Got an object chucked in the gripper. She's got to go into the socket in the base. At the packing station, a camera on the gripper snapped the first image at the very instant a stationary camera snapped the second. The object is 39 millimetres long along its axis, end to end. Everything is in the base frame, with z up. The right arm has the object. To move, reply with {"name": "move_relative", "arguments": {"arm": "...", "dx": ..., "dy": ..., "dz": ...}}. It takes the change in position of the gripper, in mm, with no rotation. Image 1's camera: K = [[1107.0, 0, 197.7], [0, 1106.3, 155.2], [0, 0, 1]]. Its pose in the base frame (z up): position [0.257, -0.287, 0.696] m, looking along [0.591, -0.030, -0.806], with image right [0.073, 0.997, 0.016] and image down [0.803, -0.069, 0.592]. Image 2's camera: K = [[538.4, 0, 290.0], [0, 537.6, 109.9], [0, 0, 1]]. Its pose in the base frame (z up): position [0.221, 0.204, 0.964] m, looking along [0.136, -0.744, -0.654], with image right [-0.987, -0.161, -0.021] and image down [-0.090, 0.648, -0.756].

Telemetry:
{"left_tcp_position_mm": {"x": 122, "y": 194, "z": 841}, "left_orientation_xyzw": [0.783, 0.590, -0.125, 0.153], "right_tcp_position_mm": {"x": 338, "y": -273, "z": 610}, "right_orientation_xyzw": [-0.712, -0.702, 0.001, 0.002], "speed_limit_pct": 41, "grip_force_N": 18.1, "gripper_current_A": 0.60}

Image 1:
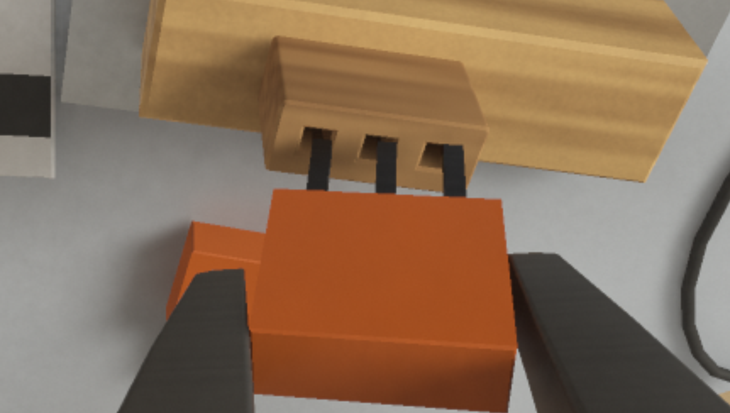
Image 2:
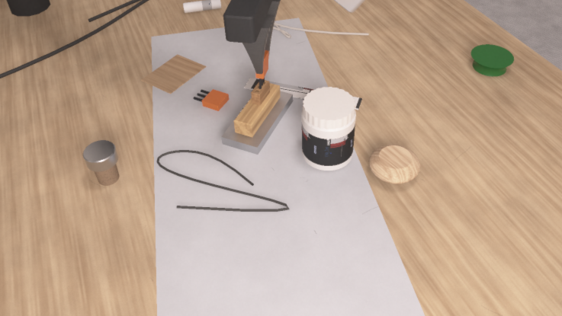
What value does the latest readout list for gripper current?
0.60 A

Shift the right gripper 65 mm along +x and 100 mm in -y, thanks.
{"name": "move_relative", "arguments": {"arm": "right", "dx": 65, "dy": -100, "dz": 0}}
